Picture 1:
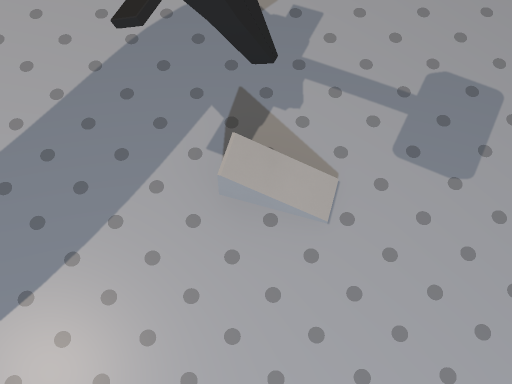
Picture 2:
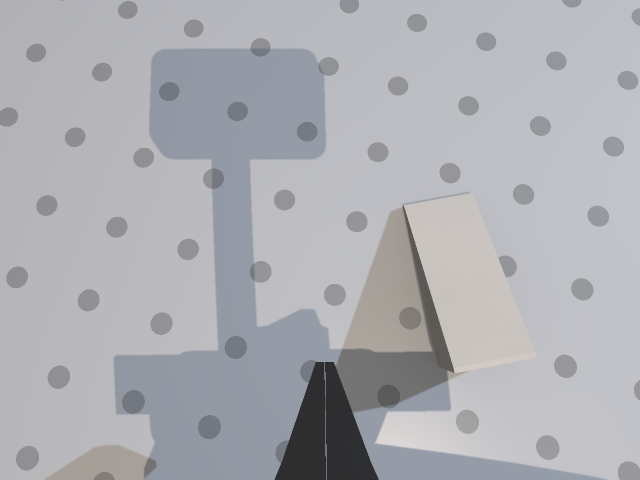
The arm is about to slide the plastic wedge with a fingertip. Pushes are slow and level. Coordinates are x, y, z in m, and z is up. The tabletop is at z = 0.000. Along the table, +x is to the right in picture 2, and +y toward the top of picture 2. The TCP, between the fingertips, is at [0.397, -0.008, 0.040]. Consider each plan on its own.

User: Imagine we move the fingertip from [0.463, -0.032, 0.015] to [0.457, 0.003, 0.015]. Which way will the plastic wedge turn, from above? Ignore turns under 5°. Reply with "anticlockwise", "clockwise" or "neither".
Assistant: neither

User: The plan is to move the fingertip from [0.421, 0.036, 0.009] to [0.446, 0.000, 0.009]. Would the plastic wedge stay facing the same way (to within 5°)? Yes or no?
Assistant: No

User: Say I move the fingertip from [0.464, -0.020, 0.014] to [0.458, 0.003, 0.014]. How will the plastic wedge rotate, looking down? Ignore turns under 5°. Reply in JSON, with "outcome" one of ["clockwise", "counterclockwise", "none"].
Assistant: {"outcome": "none"}

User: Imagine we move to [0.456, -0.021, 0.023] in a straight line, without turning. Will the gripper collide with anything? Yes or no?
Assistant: No

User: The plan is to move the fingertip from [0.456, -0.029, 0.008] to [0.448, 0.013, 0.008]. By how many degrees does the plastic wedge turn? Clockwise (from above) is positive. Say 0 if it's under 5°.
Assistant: 14

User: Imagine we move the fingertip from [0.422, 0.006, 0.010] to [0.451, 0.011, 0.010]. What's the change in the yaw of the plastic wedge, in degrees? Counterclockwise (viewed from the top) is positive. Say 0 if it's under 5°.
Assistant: 15

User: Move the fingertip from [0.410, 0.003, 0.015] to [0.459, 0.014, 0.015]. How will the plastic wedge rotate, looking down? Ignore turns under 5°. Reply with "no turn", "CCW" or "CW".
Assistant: CCW

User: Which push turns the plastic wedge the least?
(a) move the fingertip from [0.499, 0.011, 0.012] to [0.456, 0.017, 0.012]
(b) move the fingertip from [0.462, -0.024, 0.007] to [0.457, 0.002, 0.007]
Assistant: (b)

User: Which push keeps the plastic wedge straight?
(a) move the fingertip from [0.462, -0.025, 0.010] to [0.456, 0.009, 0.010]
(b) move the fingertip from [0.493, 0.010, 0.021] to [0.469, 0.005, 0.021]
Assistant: (a)

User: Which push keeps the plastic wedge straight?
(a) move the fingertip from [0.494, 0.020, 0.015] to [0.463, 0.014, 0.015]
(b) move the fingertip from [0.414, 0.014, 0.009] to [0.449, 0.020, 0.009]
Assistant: (b)
